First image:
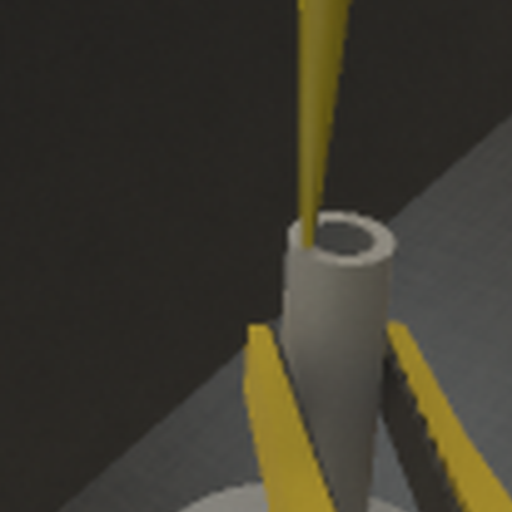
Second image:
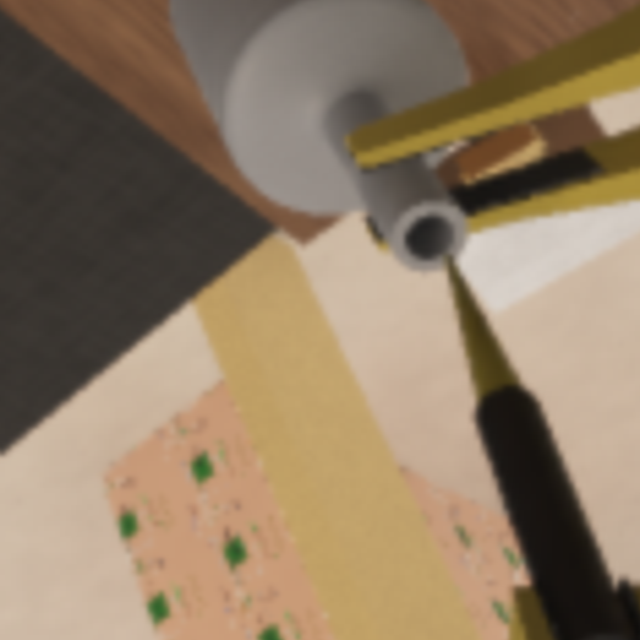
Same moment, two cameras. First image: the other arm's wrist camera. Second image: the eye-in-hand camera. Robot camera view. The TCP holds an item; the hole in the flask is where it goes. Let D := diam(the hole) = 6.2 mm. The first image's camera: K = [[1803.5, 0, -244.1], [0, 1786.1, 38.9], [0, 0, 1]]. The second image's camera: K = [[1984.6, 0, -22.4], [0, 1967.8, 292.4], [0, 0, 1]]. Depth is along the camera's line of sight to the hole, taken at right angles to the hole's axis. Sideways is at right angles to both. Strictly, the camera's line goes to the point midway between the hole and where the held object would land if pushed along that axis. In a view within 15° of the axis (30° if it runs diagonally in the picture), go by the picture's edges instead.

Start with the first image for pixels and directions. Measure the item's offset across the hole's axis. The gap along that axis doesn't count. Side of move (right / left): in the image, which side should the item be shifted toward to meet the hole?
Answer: Right
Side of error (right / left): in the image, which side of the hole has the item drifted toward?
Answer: Left
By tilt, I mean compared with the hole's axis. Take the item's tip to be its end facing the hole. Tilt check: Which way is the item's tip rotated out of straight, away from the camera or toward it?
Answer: The tip is rotated 6° toward the camera.
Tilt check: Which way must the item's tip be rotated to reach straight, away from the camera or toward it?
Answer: The tip must be rotated 6° away from the camera.
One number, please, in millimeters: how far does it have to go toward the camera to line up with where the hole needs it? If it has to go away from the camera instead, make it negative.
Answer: -2.5 mm
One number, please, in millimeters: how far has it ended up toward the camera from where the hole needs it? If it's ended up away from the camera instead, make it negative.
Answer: +2.5 mm
